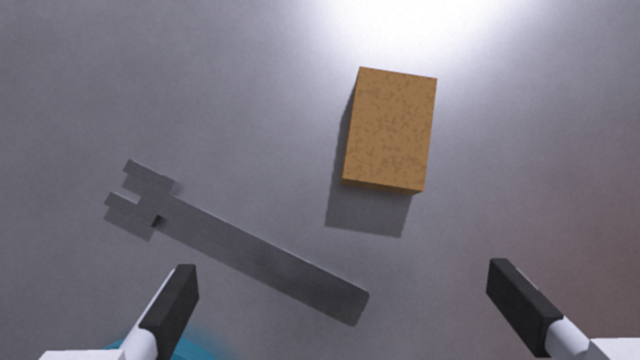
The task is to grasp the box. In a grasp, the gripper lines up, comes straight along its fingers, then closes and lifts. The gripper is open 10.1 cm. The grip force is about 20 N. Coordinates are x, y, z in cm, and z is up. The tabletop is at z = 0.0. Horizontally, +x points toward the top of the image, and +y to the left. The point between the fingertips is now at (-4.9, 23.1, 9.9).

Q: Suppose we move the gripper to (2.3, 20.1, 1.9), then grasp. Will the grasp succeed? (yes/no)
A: yes

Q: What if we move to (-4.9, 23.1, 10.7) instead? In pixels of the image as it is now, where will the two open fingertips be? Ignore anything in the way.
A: (190, 284) and (498, 278)

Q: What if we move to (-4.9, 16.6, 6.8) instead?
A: (373, 272) and (606, 268)

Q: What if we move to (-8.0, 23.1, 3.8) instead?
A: (232, 329) and (436, 325)

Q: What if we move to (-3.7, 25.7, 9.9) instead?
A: (124, 246) and (411, 240)

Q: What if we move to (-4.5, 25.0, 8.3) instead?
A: (162, 264) and (421, 259)

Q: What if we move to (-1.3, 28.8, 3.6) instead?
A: (128, 194) and (323, 191)
